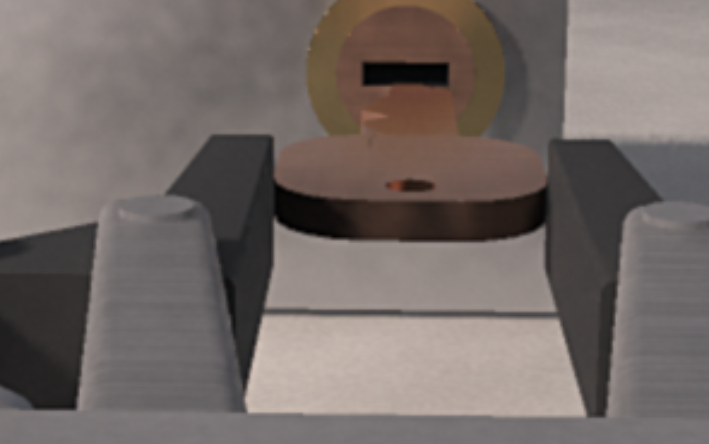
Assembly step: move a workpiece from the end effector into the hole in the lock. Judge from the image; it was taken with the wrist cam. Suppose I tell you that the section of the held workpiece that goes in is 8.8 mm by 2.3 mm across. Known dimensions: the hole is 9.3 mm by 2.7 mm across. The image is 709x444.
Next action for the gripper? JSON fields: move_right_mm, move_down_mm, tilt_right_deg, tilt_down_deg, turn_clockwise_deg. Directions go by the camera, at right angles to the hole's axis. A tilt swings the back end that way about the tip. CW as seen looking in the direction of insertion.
{"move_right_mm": 0.0, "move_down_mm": -0.2, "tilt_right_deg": 0, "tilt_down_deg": 0, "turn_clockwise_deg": 0}
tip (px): x=406, y=95
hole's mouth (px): x=405, y=74
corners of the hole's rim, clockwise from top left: x=362, y=61, x=449, y=62, x=448, y=87, x=361, y=86
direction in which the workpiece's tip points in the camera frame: [0.00, -0.23, 0.97]
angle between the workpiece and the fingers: 0°
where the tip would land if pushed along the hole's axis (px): x=405, y=76
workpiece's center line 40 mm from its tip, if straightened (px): x=410, y=202
